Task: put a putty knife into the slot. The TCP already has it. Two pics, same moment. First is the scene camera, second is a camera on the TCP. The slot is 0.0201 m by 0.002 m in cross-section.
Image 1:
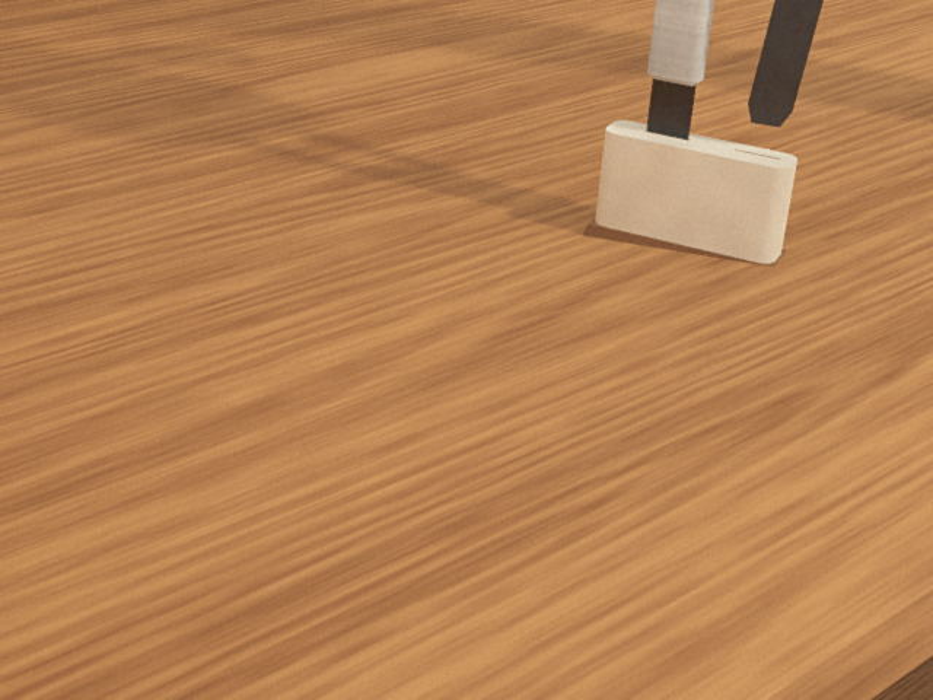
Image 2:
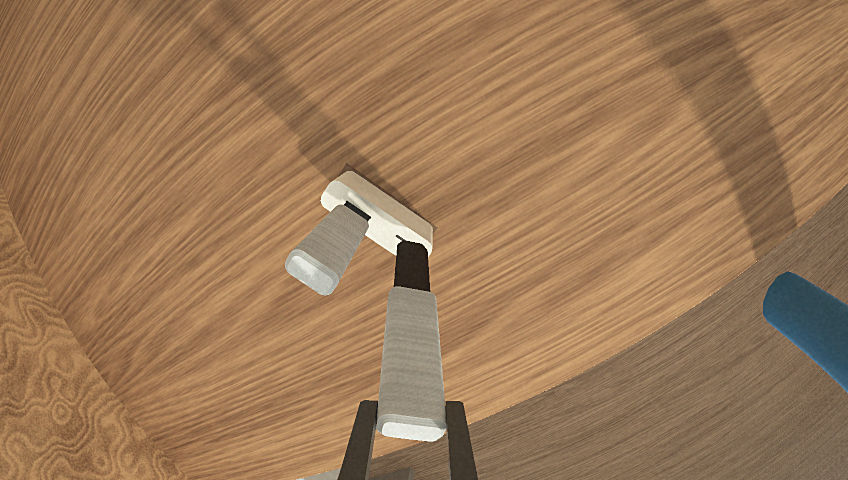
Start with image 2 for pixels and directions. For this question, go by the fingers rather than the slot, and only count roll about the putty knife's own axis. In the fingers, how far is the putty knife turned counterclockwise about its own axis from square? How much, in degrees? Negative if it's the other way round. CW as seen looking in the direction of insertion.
-13

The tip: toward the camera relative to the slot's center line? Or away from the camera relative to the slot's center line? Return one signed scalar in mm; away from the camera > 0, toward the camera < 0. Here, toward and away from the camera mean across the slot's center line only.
-5.6

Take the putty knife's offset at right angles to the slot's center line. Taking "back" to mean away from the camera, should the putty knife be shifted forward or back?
back

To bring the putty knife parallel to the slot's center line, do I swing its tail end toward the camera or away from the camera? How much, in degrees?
Toward, 7°

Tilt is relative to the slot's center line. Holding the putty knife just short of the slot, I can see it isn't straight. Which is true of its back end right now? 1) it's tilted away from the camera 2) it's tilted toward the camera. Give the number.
1

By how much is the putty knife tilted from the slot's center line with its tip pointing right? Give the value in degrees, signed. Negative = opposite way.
-4

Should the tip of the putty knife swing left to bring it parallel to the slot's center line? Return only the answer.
No

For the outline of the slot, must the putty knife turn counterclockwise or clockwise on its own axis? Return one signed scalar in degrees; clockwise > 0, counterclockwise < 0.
22

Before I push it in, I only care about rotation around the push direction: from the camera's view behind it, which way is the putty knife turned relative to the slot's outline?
Counterclockwise

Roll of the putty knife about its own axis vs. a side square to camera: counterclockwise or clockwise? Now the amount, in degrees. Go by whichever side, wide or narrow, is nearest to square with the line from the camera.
Clockwise, 11°
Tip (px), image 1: [765, 124]
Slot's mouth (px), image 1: [757, 154]
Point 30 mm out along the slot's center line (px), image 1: [768, 85]
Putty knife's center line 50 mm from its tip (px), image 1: [795, 13]
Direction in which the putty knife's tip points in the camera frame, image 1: [-0.14, 0.83, 0.54]
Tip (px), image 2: [412, 242]
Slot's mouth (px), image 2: [408, 243]
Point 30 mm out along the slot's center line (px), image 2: [405, 260]
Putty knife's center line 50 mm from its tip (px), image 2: [412, 284]
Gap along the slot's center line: 11.4 mm
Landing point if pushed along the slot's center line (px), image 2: [413, 236]
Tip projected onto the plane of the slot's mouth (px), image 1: [761, 150]

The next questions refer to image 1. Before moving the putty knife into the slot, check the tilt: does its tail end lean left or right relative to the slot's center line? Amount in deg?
Right, 5°

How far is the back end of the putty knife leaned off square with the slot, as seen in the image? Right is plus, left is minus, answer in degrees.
5°
